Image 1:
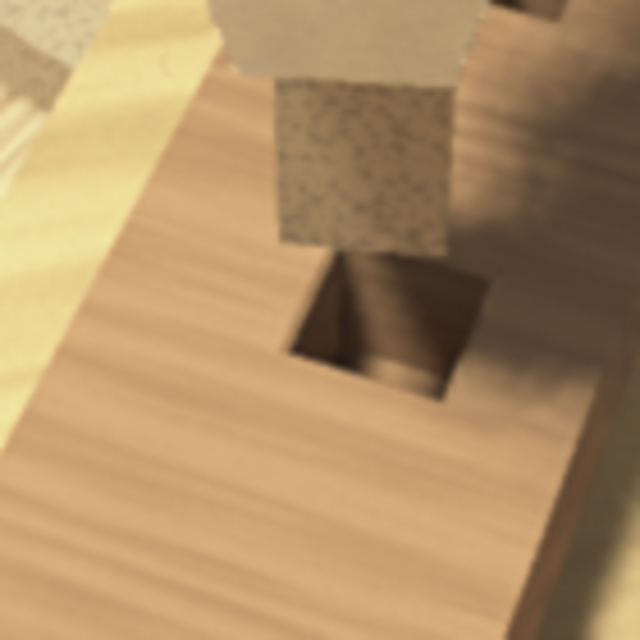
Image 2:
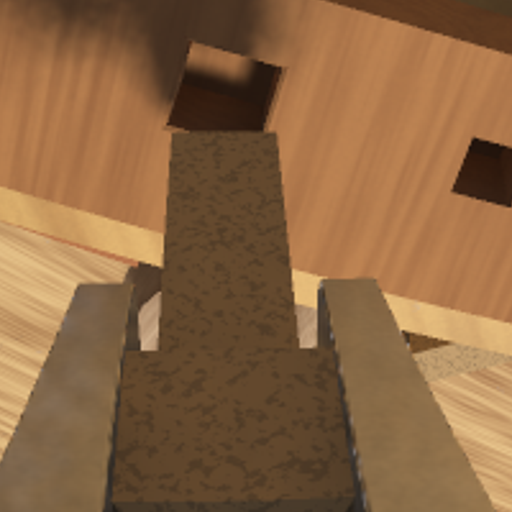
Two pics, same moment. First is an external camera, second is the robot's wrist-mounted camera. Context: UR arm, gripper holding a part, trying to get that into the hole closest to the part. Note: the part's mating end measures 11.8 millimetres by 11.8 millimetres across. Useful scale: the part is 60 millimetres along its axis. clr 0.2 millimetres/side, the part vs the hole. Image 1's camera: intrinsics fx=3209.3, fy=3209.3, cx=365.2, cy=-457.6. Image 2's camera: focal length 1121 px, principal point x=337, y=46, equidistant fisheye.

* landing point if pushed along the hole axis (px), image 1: x=360, y=328

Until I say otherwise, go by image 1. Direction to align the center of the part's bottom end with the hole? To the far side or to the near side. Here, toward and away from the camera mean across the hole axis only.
far side

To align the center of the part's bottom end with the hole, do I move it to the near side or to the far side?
far side

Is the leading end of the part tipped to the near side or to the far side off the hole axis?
far side
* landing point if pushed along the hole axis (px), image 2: x=237, y=114
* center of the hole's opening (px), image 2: x=223, y=98

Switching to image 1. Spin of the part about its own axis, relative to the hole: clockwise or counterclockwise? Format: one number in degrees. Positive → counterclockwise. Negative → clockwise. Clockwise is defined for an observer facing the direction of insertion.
15

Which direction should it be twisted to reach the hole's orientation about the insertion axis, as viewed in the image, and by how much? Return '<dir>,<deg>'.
clockwise,15
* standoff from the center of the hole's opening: 15.9 mm
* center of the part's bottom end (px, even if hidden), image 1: x=368, y=186
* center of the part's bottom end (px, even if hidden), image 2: x=224, y=174
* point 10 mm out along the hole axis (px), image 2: x=214, y=133
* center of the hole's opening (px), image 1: x=391, y=311

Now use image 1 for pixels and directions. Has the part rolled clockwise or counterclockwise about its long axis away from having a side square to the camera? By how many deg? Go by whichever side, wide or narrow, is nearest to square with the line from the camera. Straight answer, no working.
clockwise, 4 degrees

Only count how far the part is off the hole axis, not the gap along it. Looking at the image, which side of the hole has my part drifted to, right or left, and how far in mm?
Left, 2.3 mm

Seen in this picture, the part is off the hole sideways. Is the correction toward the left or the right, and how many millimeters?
Toward the right, 2.3 mm
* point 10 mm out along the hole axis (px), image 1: x=397, y=223
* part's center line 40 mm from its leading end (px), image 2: x=230, y=408
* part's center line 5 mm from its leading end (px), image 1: x=368, y=145
